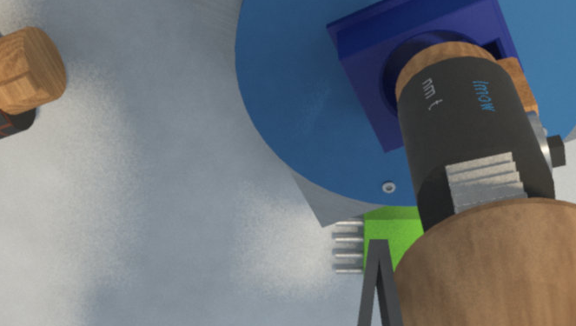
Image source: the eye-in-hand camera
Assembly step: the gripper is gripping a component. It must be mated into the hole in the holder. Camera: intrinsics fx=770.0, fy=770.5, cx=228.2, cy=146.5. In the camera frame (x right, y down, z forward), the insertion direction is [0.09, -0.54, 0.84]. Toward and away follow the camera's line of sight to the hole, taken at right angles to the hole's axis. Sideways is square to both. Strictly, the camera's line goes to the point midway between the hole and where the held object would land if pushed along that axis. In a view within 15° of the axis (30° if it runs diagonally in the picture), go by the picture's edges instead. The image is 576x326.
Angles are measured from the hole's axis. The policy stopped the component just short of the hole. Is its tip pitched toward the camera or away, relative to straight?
Its tip is pitched toward the camera.
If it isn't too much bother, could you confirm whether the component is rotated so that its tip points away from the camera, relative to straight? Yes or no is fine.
No
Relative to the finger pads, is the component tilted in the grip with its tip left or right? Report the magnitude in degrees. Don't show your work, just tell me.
Right, 1 degree
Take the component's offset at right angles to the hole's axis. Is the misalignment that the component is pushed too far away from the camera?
No
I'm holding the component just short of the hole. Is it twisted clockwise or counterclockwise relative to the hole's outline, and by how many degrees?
Clockwise, 10 degrees.
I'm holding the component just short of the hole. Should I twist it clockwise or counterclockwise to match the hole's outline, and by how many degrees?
Counterclockwise, 10 degrees.
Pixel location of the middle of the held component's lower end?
(446, 83)
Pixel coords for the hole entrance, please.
(434, 80)
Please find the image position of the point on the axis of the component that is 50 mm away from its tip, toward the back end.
(492, 232)
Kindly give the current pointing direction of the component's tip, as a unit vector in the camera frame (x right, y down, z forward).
[0.04, -0.64, 0.77]
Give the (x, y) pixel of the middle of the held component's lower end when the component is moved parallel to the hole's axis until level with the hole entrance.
(444, 75)
